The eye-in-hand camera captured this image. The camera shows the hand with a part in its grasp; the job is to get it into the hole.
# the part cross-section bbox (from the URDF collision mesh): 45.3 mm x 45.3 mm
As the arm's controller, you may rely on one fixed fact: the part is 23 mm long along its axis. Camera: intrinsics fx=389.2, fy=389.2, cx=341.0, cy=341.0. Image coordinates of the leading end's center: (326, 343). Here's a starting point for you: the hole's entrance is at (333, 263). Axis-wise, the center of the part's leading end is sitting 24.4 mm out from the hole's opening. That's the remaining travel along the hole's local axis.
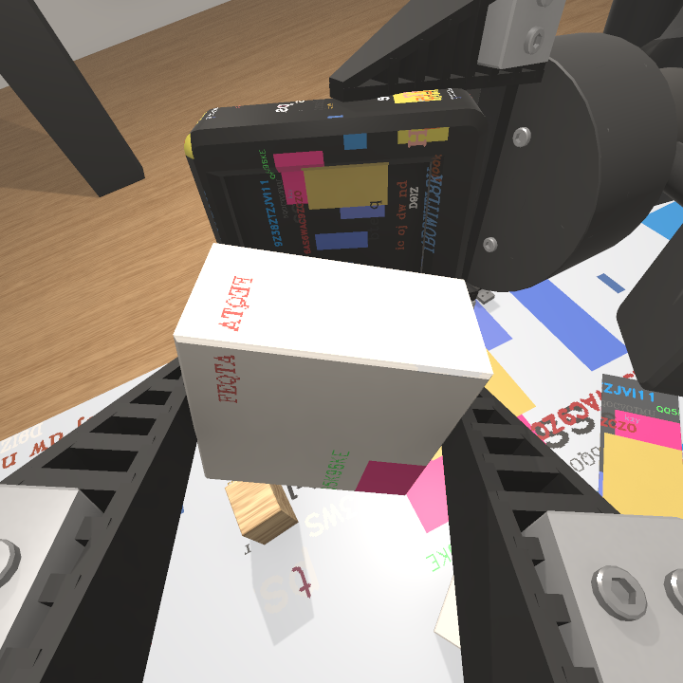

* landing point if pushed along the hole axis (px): (330, 275)
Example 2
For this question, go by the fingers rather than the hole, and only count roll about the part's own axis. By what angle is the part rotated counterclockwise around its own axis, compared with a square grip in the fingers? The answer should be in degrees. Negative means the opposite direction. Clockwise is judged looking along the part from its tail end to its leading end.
-5
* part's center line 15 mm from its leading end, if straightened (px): (322, 400)
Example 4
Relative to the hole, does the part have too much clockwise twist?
Yes.
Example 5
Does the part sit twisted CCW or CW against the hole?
It sits twisted 14° CW.
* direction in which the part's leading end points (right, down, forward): [0.02, -0.73, 0.68]
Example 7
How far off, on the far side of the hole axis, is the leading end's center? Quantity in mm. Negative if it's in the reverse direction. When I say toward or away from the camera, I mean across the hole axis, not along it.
4.0
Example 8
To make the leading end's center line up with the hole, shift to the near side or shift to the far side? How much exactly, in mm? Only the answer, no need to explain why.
near side, 4.0 mm
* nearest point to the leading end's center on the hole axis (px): (329, 331)
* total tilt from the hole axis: 0 degrees
